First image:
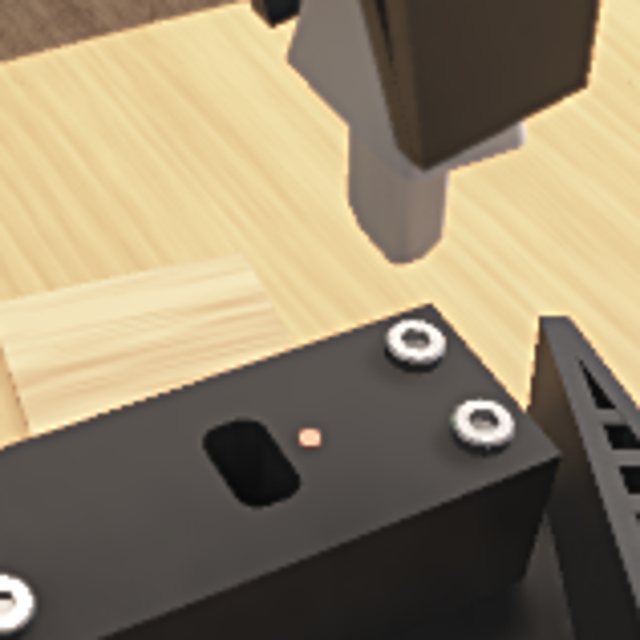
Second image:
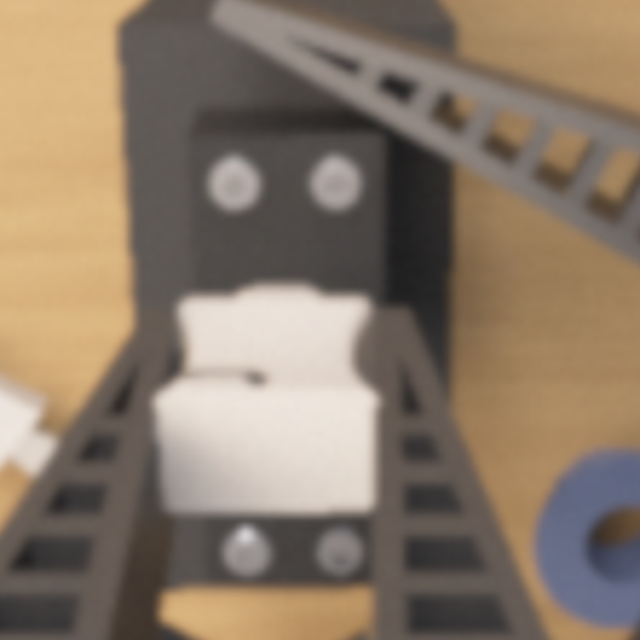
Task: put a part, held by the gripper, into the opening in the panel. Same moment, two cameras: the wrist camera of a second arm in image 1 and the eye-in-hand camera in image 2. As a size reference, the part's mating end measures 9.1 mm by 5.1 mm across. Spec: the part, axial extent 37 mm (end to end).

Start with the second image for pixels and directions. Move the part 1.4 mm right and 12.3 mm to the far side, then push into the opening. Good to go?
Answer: Not yet. Tilt the part's back end 3.1 deg to the near side, pivoting on its tip. Then make that move, and push it straight in.
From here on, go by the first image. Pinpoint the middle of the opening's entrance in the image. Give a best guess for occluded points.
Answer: [251, 462]
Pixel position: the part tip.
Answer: [392, 237]
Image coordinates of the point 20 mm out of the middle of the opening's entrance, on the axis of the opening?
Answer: [259, 295]
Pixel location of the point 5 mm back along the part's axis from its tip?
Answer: [396, 190]
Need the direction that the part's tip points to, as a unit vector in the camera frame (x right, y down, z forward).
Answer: [0.01, 0.67, 0.74]
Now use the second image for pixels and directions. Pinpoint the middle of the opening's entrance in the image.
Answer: [289, 352]
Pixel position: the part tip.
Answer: [280, 305]
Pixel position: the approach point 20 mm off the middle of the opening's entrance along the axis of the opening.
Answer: [285, 409]
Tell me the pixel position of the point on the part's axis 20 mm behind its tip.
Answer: [274, 376]
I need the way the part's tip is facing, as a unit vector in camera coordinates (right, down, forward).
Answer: [-0.03, -0.41, 0.91]
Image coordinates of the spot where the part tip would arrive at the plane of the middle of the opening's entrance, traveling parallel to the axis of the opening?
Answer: [284, 253]
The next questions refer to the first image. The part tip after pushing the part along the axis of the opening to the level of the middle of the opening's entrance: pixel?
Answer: [368, 417]
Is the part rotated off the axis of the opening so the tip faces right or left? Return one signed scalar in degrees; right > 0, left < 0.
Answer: +2.7
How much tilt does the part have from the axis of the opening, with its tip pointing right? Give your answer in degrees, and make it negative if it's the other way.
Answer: +2.7
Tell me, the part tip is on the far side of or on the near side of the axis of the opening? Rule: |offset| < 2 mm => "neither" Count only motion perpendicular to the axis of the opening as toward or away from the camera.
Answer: Far side
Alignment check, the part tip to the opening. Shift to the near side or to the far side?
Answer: Near side
